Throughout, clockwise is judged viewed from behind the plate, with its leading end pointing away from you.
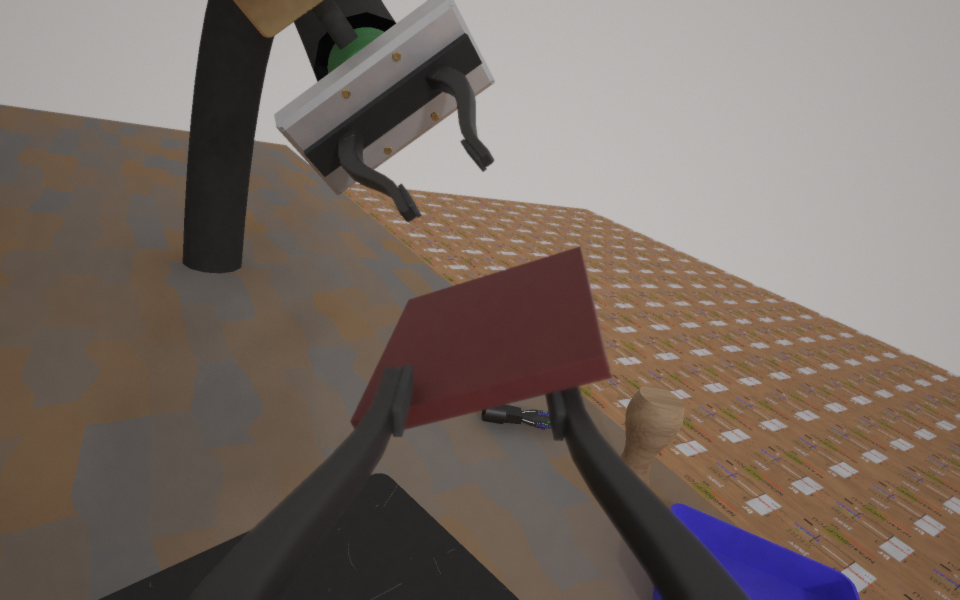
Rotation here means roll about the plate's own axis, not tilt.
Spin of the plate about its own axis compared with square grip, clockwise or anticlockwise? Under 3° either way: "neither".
anticlockwise
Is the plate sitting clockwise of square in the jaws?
no
